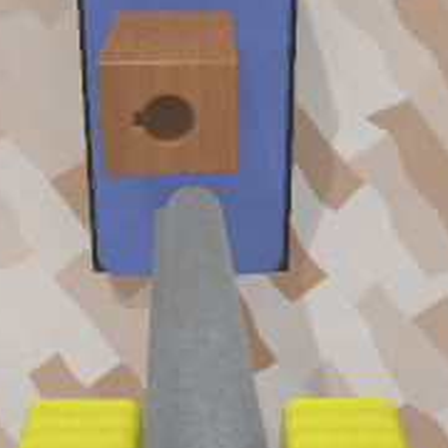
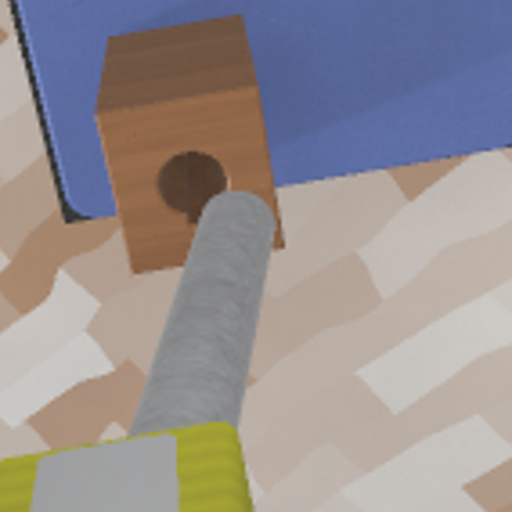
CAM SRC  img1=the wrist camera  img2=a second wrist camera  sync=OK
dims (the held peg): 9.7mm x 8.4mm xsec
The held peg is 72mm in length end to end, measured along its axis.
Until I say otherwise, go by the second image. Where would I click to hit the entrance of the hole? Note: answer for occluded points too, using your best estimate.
(193, 184)
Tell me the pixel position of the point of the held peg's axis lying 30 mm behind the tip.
(199, 374)
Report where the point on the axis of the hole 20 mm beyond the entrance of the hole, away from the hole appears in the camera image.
(196, 257)
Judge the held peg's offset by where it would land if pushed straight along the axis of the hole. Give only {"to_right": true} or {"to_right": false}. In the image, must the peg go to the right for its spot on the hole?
{"to_right": false}
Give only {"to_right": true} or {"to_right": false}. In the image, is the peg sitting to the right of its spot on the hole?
{"to_right": true}
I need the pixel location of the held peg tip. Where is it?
(238, 223)
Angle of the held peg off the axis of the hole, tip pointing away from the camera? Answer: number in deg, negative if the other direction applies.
1
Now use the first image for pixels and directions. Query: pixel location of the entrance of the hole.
(168, 120)
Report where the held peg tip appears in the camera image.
(193, 212)
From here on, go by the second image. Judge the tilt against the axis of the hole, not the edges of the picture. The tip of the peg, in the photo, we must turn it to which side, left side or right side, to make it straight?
left
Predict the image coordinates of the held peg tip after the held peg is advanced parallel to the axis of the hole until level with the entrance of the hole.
(228, 146)
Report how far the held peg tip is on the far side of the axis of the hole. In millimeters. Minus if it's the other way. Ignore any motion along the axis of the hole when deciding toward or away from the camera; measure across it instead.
-5
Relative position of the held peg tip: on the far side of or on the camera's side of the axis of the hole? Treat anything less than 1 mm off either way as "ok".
Camera's side
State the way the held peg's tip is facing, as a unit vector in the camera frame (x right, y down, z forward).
[0.12, -0.37, 0.92]
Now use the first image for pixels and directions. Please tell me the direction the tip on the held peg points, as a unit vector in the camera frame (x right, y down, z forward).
[-0.04, -0.14, 0.99]
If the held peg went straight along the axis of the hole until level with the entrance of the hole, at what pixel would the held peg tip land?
(194, 148)
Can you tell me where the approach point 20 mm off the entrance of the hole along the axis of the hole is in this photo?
(162, 172)
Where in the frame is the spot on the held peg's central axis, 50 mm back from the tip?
(212, 425)
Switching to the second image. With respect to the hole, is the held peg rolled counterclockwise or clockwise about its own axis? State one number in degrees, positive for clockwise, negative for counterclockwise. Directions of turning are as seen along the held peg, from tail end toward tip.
0
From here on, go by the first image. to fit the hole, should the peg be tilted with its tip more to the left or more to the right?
right
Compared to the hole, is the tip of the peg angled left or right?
Left.
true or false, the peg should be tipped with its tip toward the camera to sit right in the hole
true
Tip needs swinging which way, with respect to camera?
Toward the camera.
